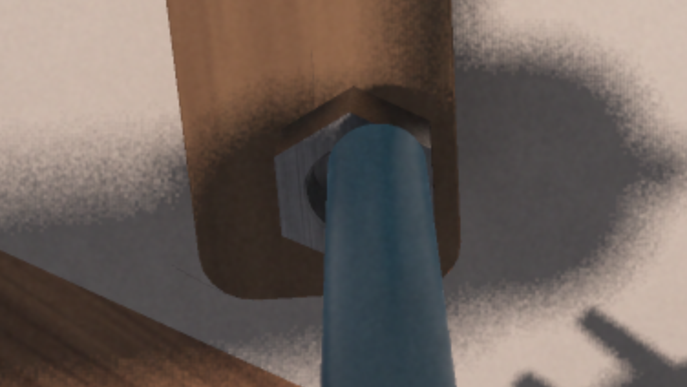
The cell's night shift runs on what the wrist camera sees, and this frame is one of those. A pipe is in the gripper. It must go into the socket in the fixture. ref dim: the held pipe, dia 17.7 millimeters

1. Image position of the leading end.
(377, 167)
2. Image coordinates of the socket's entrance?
(355, 192)
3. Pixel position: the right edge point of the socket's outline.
(404, 196)
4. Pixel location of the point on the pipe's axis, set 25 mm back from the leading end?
(381, 248)
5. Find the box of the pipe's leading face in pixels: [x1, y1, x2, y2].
[327, 123, 426, 209]
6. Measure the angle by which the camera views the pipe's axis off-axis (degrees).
30
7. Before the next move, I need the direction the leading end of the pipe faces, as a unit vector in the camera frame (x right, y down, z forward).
[-0.14, -0.34, 0.93]
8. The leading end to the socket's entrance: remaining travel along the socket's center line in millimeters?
11.5 mm
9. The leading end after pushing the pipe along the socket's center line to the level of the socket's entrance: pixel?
(379, 137)
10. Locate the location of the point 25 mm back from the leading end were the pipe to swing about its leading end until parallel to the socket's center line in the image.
(371, 244)
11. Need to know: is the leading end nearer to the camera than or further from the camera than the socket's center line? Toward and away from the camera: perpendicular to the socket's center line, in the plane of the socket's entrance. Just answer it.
nearer
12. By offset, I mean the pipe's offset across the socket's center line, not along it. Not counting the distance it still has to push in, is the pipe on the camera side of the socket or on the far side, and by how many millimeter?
On the camera side, 12.2 mm.
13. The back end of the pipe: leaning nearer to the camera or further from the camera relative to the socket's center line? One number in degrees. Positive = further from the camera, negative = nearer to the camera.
+1
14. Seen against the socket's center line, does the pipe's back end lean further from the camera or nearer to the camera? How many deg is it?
1 deg further
